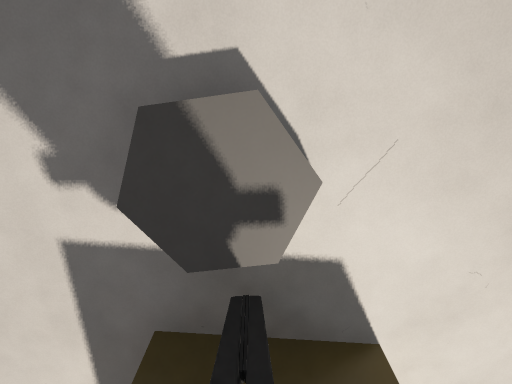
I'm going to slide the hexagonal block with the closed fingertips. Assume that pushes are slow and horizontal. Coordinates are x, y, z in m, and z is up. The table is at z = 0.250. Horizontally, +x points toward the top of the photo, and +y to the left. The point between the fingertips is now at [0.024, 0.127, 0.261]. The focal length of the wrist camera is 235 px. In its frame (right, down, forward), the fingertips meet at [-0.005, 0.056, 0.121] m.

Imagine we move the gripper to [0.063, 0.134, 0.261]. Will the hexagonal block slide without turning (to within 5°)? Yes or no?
Yes
